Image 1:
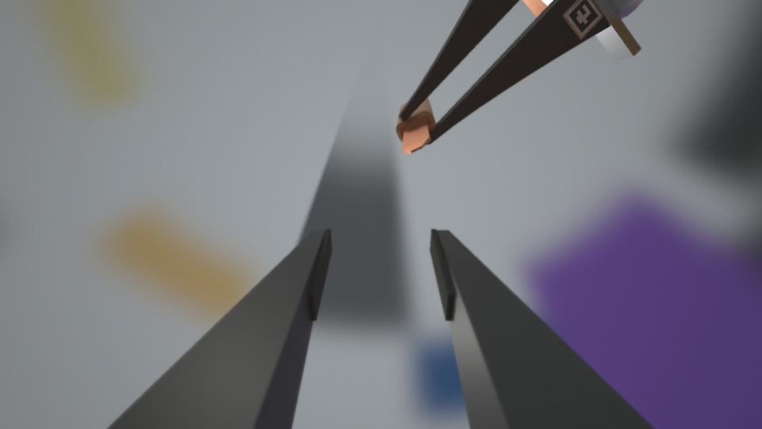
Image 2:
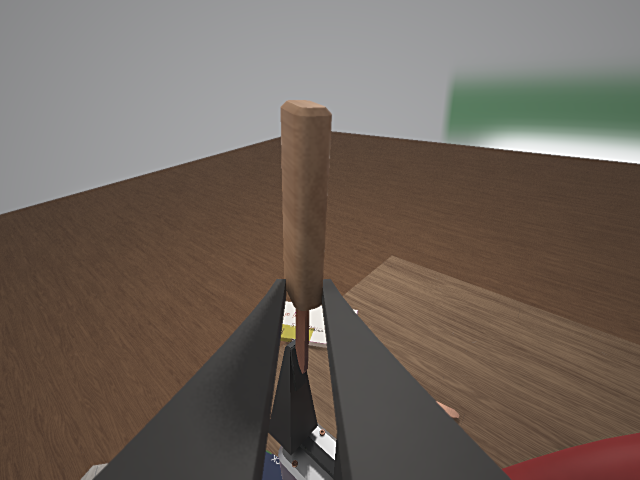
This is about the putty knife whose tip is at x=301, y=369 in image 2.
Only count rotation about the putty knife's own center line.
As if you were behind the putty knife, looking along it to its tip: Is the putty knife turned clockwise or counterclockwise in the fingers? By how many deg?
19° counterclockwise
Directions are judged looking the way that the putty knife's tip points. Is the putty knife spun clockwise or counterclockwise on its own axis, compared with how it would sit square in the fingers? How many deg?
19° counterclockwise
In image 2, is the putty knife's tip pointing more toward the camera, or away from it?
away
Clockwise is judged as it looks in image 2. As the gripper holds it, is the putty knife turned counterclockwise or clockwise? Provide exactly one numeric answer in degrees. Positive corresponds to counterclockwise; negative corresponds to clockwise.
19
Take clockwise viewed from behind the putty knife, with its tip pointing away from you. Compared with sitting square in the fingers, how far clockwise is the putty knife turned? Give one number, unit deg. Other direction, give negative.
-19
